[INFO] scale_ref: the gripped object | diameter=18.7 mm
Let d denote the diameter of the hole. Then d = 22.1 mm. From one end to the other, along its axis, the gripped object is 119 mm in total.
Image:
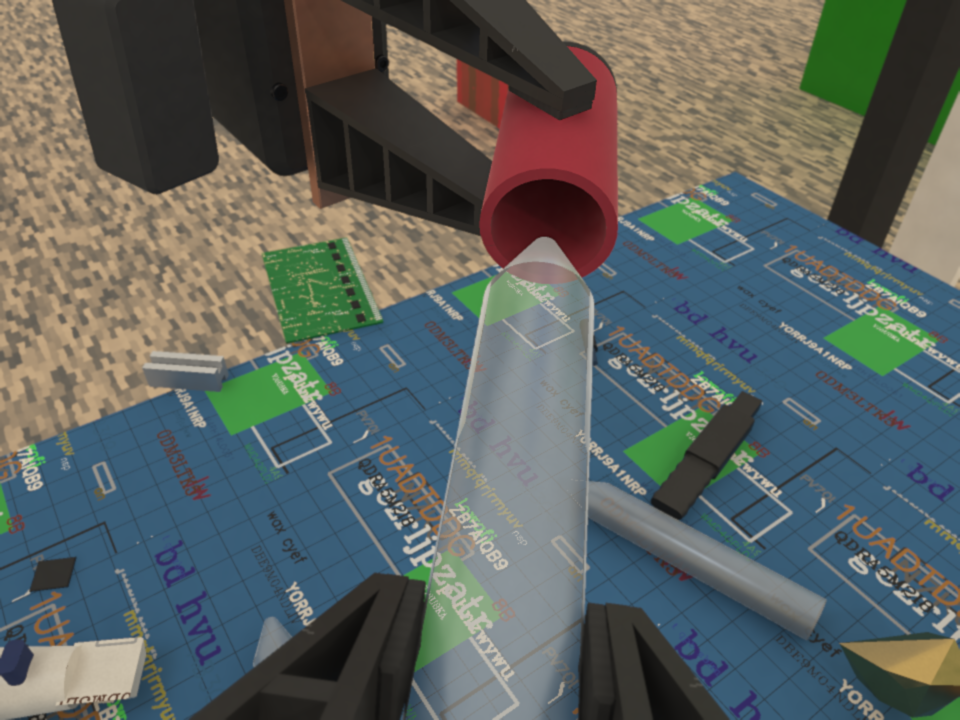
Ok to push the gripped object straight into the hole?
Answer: Yes. It's lined up and straight, so guide it straight in.
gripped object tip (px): (544, 247)
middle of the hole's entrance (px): (547, 229)
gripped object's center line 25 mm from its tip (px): (534, 339)
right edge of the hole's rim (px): (605, 235)
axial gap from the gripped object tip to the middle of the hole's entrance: 7.2 mm
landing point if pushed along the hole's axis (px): (547, 225)
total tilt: 0.1 degrees
